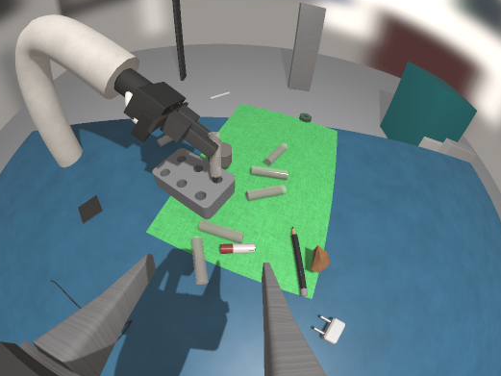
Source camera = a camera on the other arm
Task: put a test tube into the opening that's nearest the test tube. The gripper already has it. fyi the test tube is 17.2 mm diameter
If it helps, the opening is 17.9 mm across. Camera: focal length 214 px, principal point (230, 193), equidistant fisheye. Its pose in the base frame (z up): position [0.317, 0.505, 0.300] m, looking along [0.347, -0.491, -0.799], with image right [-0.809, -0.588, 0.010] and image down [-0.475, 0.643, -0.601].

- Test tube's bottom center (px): (215, 175)
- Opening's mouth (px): (217, 179)
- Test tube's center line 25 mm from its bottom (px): (215, 160)
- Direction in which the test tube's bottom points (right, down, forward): [0.01, 0.84, 0.54]
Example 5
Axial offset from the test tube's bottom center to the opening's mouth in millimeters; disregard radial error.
Can't tell exactly at this size: about 0 to 28 mm. A closer look would help.
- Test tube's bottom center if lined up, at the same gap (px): (216, 173)
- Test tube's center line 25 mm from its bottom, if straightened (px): (215, 164)
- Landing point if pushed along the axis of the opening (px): (216, 180)
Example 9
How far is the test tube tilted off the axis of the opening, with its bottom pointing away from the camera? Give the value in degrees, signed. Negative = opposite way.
-20
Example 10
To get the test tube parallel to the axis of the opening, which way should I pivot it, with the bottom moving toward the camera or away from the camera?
Away
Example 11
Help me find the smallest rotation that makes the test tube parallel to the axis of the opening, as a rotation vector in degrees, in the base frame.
[-16, -13, 0]
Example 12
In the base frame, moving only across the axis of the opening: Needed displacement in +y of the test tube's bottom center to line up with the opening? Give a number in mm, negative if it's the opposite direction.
-3.5
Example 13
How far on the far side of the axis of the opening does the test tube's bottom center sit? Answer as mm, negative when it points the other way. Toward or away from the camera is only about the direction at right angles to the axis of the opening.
-3.4
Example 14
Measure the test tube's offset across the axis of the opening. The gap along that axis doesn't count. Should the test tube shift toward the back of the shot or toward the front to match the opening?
Toward the back
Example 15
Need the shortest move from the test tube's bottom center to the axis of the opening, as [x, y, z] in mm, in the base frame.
[1.1, -3.5, 0.0]
